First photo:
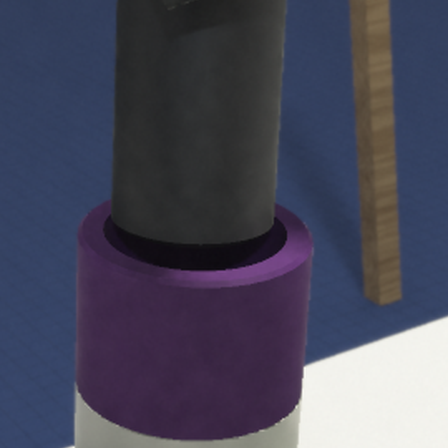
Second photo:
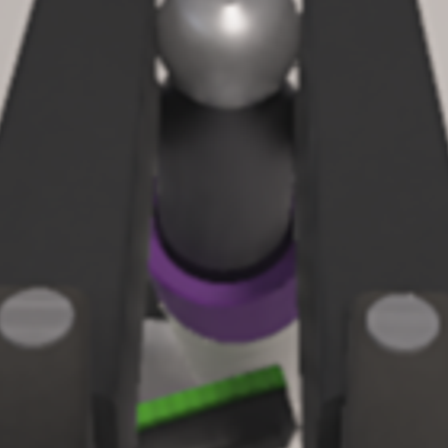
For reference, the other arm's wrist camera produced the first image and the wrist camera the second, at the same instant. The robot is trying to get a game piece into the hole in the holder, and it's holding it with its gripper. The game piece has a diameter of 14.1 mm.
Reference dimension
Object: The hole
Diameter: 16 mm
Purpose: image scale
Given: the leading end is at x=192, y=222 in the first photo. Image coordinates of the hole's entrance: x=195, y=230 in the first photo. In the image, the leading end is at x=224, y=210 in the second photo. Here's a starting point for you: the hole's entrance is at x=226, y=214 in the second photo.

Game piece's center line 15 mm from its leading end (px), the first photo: x=199, y=53
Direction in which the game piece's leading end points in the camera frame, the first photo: [-0.03, 0.96, 0.28]
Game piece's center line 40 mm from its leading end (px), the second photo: x=228, y=33
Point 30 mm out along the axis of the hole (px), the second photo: x=196, y=98
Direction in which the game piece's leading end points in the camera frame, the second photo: [-0.10, 0.42, 0.90]
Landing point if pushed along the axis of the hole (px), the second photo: x=225, y=212
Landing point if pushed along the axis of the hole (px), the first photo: x=191, y=230

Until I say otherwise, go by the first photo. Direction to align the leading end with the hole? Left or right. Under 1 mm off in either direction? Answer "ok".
ok

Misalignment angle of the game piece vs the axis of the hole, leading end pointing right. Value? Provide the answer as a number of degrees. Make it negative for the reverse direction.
0

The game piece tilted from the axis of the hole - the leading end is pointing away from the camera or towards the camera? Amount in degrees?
Towards, 6°
